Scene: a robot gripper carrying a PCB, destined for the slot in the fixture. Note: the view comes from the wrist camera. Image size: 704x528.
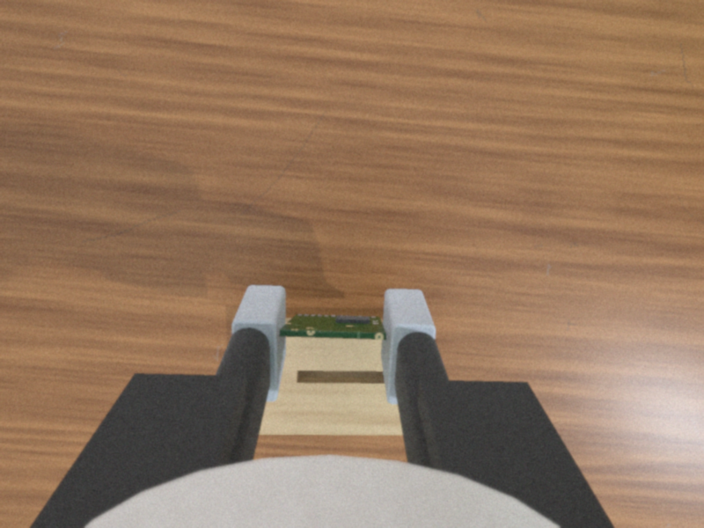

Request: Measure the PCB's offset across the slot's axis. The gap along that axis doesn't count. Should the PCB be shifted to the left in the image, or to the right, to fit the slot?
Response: It should be shifted to the right.
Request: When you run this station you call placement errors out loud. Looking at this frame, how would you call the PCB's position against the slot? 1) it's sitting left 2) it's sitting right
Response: 1
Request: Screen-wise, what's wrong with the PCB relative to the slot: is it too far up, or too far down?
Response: It's too far up on the screen.
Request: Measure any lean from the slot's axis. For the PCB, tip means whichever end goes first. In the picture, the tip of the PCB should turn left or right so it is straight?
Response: left
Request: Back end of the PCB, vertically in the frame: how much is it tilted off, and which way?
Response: 5°, up
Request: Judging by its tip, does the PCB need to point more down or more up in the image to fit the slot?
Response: up
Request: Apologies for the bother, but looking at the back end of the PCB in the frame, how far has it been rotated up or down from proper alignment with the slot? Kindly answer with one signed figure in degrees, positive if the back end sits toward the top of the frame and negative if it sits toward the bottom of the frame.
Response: +5°
